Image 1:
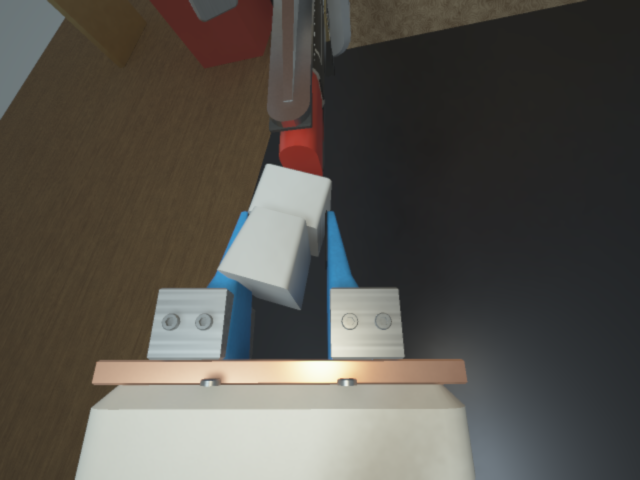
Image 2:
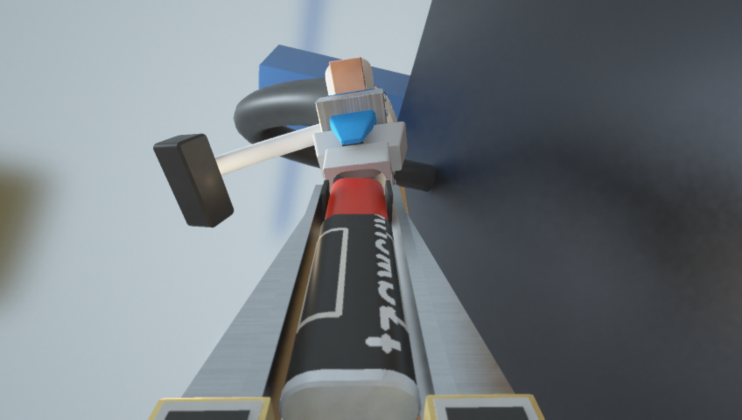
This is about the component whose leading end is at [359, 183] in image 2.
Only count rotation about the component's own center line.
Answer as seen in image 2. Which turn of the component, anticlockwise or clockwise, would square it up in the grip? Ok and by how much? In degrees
0°
